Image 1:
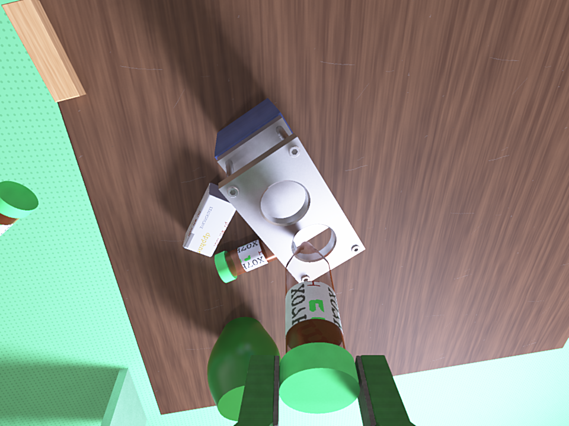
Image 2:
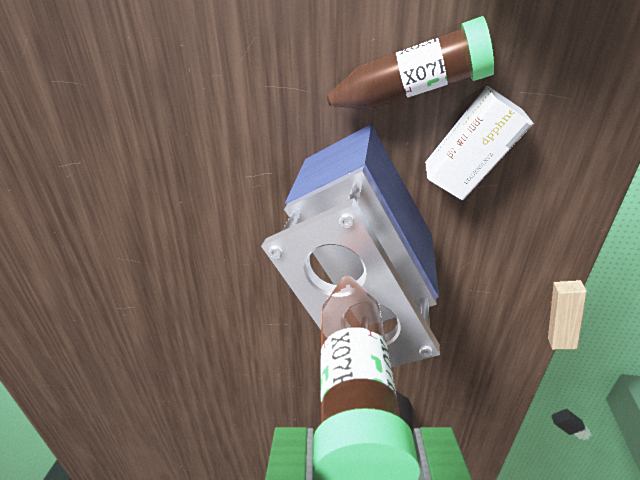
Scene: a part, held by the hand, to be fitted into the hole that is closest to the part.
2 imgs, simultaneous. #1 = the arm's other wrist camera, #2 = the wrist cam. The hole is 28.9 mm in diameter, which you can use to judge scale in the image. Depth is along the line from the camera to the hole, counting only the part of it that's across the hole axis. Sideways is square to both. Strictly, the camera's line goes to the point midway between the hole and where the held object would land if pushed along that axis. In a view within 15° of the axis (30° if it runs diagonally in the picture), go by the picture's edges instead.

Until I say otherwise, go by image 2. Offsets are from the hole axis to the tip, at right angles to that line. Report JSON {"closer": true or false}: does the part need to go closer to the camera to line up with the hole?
{"closer": true}
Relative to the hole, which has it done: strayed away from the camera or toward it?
away
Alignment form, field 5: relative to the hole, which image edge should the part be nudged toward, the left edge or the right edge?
Left edge
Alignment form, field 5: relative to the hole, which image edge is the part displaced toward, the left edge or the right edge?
Right edge
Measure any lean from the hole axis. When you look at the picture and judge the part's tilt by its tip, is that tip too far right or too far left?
The tip is too far left.
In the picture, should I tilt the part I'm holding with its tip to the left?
No
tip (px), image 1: [305, 245]
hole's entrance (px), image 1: [314, 243]
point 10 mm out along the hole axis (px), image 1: [318, 253]
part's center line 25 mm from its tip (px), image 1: [307, 271]
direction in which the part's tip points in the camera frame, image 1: [0.00, -0.51, 0.86]
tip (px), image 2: [347, 281]
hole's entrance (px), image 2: [334, 271]
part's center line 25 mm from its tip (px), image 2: [350, 315]
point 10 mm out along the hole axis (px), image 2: [330, 283]
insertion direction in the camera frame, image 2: [0.20, -0.50, 0.84]
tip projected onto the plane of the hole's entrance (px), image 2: [348, 277]
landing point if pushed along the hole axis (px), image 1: [303, 242]
